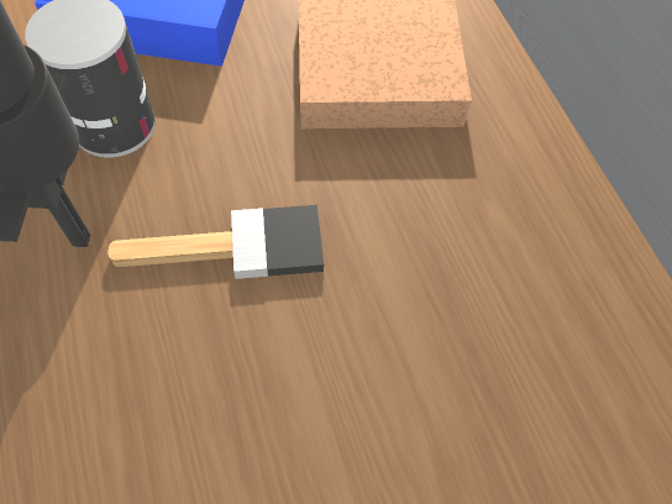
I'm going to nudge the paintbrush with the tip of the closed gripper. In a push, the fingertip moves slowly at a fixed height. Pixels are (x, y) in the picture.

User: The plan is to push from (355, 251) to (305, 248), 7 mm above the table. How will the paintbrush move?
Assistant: It slides along with almost no turn.
